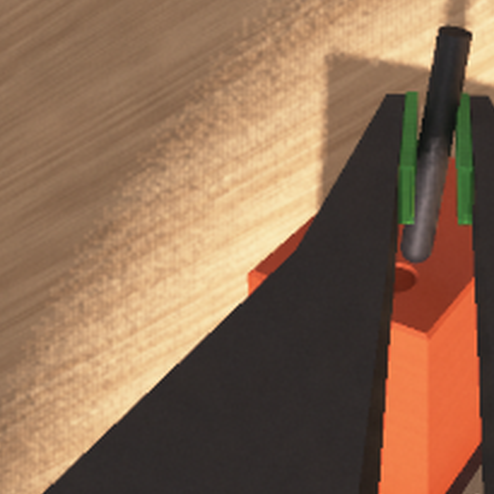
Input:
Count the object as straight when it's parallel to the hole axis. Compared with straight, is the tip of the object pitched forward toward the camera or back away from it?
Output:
The tip is pitched forward toward the camera.

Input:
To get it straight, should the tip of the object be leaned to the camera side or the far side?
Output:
Lean it 7° to the far side.

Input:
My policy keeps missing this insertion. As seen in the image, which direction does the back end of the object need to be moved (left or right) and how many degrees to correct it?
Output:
Left, 9 degrees

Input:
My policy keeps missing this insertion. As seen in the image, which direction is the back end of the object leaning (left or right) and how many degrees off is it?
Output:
Right, 9 degrees

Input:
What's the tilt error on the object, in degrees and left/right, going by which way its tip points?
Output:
9° left

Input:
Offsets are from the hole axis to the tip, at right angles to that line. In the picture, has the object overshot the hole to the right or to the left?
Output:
It has overshot to the right.

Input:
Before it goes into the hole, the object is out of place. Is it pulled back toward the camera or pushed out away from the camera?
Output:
Pushed out
